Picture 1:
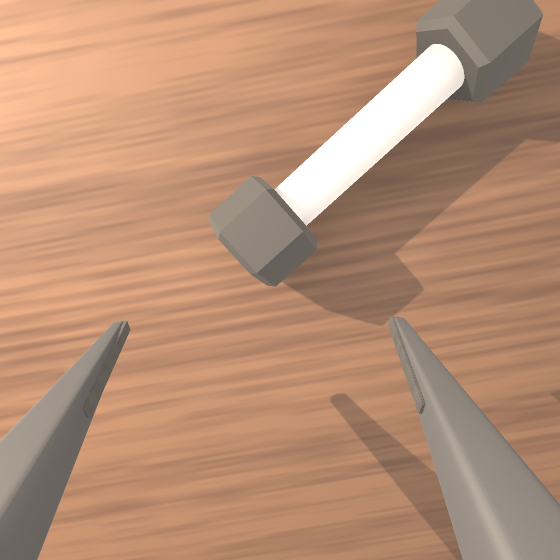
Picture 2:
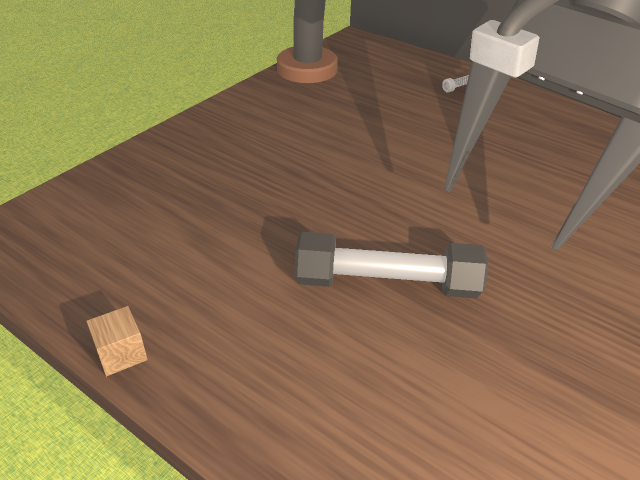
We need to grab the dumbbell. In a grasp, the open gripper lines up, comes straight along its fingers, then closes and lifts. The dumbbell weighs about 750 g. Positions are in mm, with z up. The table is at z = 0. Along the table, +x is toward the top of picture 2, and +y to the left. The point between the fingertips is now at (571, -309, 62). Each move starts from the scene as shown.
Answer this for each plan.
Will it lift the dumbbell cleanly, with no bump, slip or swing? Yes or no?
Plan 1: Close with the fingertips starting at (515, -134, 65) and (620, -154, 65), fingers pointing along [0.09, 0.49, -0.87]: No
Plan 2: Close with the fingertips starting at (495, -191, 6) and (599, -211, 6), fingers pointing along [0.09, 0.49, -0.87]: Yes
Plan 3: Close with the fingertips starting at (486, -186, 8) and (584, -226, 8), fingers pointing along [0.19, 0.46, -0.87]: Yes
